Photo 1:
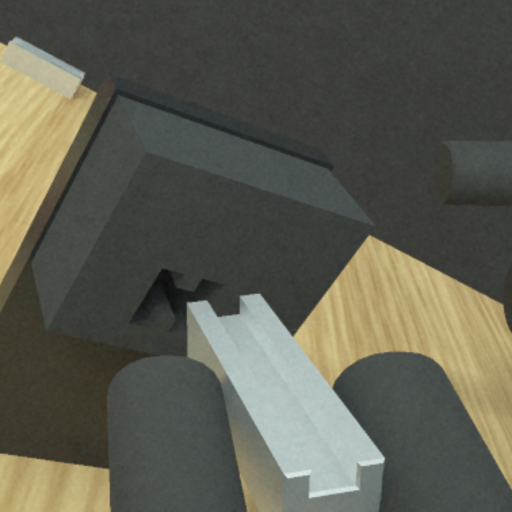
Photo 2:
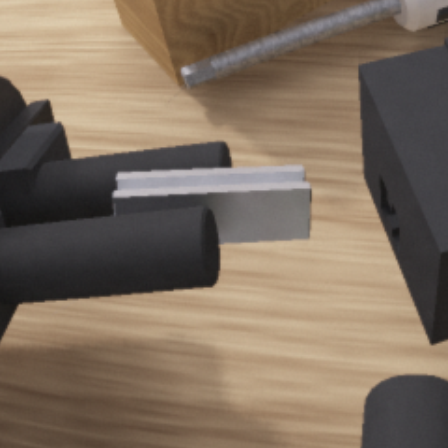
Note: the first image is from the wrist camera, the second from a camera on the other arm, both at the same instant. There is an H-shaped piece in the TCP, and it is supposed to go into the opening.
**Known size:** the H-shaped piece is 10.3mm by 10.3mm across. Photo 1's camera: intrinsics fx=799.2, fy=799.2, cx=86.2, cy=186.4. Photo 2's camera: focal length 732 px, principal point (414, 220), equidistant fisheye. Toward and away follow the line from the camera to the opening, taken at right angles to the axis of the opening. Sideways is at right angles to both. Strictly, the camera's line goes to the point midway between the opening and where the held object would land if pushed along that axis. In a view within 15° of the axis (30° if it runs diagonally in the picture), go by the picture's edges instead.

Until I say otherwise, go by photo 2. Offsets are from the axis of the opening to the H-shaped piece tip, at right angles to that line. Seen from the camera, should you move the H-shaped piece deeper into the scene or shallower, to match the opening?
Deeper

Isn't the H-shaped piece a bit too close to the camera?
Yes

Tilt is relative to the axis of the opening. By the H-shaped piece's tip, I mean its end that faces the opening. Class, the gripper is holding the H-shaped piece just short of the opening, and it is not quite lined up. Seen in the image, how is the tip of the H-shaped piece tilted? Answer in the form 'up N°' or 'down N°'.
down 12.6°

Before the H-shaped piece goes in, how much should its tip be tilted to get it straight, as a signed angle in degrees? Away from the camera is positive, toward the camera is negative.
-5.1°

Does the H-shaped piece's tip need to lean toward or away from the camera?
It needs to lean toward the camera.

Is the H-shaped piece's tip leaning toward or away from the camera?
It's leaning away from the camera.

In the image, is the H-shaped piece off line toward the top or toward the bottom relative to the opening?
Toward the top
